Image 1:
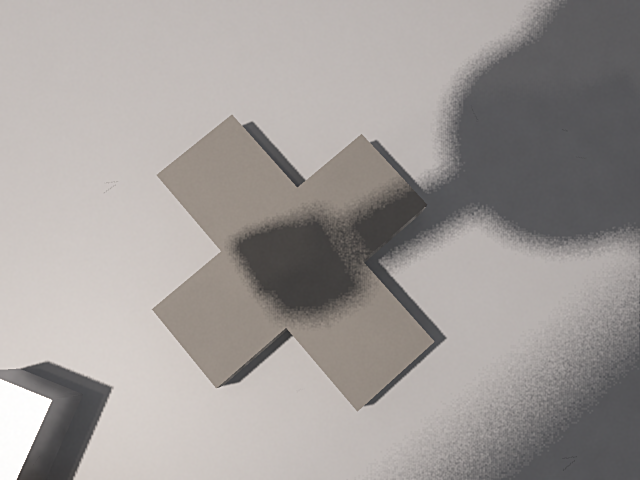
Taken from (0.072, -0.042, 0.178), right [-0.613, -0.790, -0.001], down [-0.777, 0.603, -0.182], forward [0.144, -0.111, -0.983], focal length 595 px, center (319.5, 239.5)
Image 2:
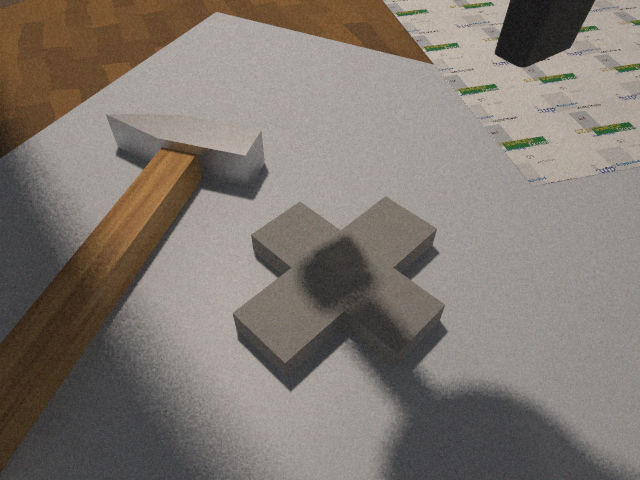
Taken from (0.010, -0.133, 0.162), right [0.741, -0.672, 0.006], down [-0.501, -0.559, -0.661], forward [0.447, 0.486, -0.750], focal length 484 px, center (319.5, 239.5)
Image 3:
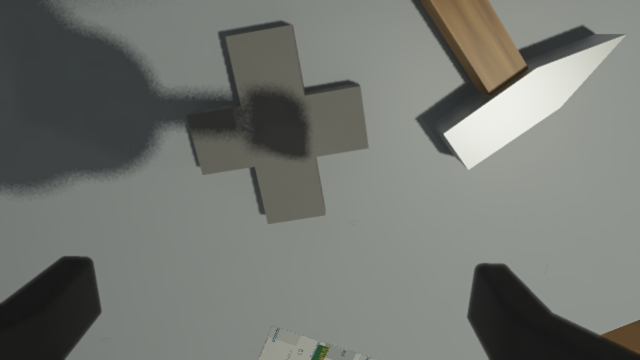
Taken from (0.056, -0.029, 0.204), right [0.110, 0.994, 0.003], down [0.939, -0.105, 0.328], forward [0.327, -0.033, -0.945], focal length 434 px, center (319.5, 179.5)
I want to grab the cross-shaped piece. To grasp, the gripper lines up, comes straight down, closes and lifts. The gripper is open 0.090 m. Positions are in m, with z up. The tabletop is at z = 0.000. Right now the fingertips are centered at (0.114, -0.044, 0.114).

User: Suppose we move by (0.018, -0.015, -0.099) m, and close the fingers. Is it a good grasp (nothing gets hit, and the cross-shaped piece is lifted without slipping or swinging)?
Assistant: No

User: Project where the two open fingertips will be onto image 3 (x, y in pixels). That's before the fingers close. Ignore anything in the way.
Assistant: (177, 205) and (368, 208)
